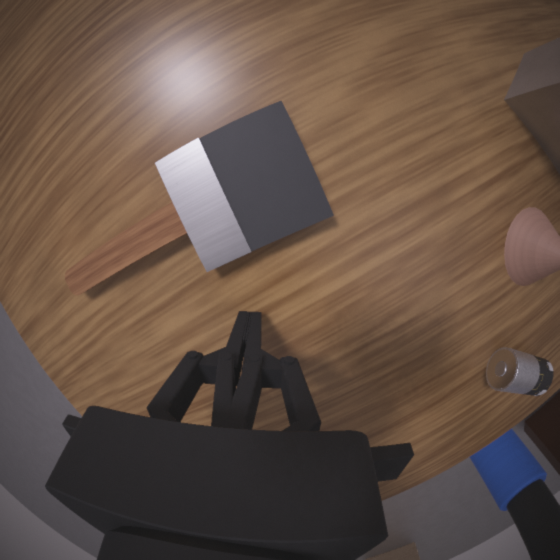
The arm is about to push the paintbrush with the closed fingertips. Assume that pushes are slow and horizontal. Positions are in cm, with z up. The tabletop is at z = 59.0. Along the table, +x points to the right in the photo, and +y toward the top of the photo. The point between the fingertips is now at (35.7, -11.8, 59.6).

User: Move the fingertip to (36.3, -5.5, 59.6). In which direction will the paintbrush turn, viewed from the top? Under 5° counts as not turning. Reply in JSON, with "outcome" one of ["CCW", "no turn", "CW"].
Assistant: {"outcome": "CCW"}

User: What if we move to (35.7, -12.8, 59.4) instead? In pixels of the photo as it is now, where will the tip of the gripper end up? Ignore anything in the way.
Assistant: (251, 335)

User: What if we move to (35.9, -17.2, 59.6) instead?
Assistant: (257, 395)
